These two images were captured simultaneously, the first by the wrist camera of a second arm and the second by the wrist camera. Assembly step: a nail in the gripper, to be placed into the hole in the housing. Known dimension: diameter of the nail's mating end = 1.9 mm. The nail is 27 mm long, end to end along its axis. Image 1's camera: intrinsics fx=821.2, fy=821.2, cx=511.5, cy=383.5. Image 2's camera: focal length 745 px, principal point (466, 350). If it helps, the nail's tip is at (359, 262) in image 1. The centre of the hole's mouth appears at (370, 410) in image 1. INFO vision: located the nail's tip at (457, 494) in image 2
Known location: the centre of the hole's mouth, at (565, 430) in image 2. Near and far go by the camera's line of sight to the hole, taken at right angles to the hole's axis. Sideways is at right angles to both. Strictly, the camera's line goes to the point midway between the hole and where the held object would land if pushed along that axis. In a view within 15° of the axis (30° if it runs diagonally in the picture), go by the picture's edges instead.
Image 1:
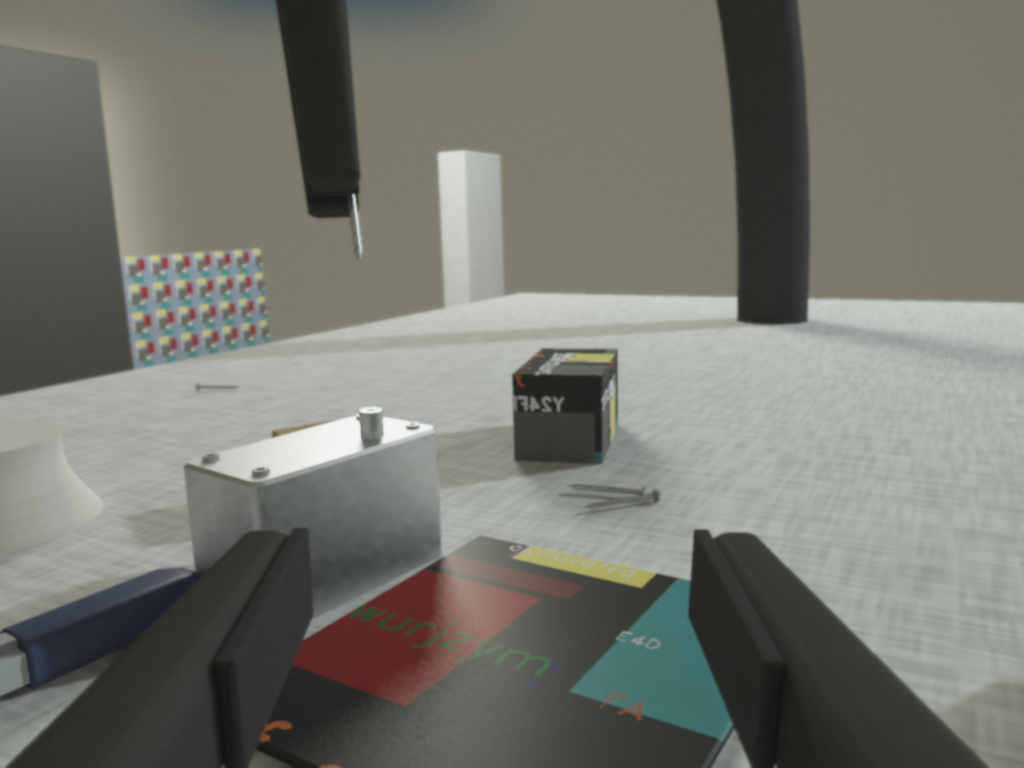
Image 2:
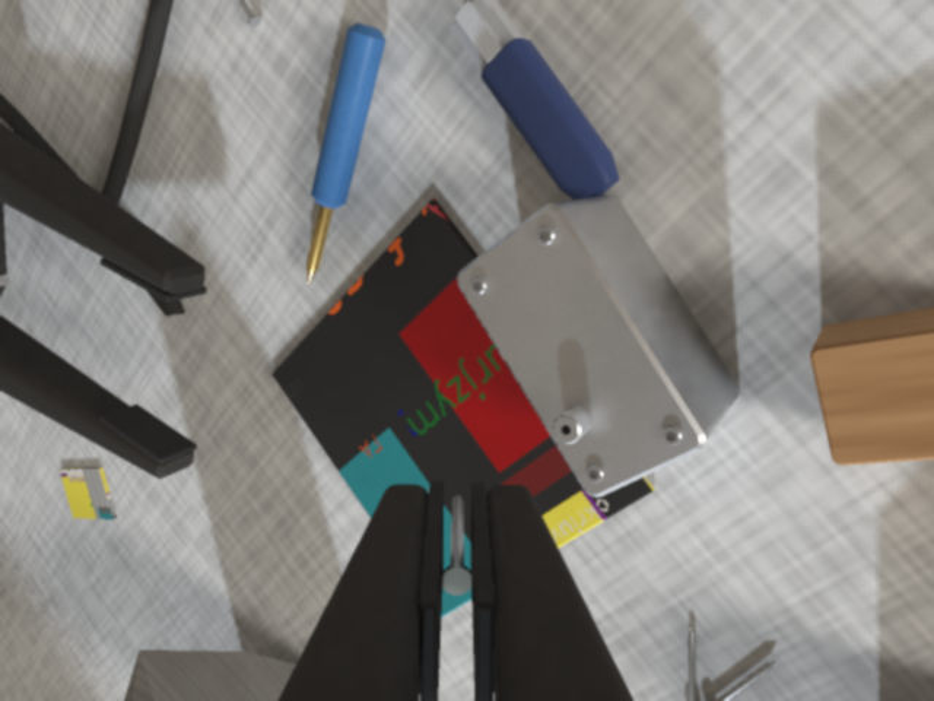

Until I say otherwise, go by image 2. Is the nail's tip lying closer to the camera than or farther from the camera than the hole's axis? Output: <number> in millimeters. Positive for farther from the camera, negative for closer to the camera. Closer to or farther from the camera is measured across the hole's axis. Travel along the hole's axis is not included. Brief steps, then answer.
Image 2: leading end at (457, 494), hole at (565, 430)
Image 1: leading end at (359, 262), hole at (370, 410)
Let g be the gap along the axis, d the offset away from image 2's camera, and s the offset downward in image 2
s ≈ -3.0 mm
In image 2 it looks 21.2 mm out along the axis: 0.5 g + 0.86 d + 0.02 s = 21.2
In image 1 it looks 37.2 mm out along the axis: 0.98 g - 0.14 d + 0.17 s = 37.2
Solving: g = 38.8 mm, d = 2.2 mm
=> 2.2
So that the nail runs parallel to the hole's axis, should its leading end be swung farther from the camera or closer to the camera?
closer
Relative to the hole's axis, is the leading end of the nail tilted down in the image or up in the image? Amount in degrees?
20° up
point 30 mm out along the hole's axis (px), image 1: (363, 296)
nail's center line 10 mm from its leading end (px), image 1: (355, 227)
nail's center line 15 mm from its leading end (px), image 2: (457, 538)
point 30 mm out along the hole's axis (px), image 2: (500, 483)
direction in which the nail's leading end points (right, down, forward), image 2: [-0.01, -0.25, 0.97]
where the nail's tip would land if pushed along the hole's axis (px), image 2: (550, 423)
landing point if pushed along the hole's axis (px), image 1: (368, 413)
